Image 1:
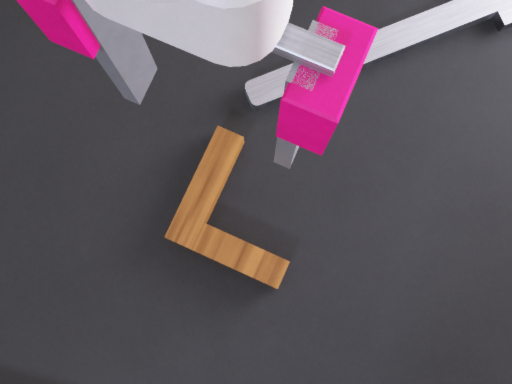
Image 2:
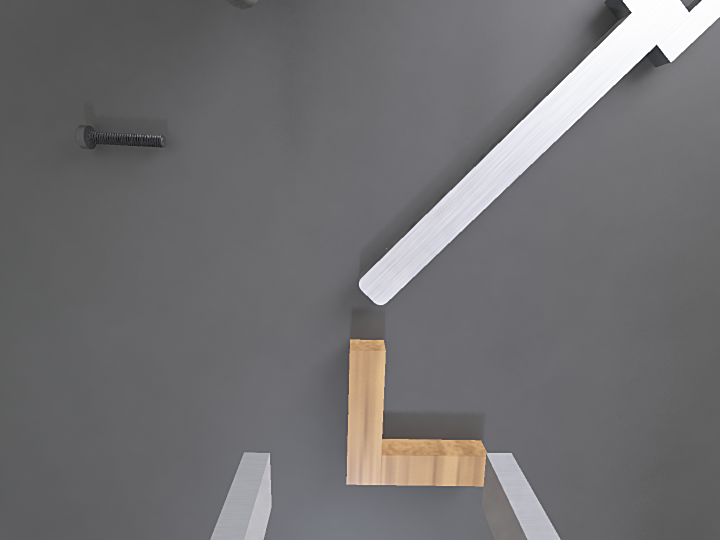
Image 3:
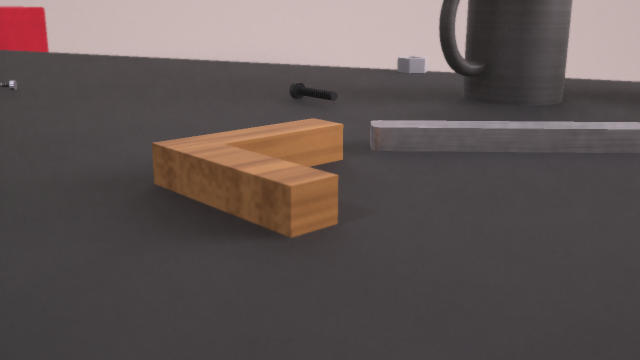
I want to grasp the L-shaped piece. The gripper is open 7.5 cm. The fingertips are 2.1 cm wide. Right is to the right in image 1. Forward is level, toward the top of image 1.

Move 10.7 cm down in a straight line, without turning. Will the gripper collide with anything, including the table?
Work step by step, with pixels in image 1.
Path of the gripper's tip: (214, 114) to (225, 158)
Height above the table: 9.8 cm to -0.9 cm
After 9.8 cm, a finger hits the table at (269, 192).
Answer: Yes
